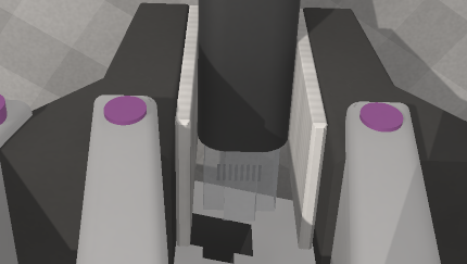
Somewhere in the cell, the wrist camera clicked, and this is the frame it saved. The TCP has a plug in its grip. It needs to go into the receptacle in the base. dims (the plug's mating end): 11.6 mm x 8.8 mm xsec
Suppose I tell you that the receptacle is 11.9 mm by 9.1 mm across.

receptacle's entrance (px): (218, 233)
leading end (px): (238, 196)
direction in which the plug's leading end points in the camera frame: [-0.03, 0.89, 0.46]
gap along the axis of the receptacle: 8 mm
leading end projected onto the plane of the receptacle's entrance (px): (226, 229)
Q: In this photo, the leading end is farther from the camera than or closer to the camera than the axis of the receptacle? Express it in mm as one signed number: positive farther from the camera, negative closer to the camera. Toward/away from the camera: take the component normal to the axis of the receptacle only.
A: 1
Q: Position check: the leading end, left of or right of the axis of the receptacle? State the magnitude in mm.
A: right, 1 mm
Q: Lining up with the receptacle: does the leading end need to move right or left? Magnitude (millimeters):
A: left, 1 mm
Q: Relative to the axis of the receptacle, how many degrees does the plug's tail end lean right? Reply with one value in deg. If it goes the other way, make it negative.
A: -14
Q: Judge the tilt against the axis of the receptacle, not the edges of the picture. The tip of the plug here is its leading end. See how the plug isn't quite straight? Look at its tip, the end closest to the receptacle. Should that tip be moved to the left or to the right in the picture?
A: Left
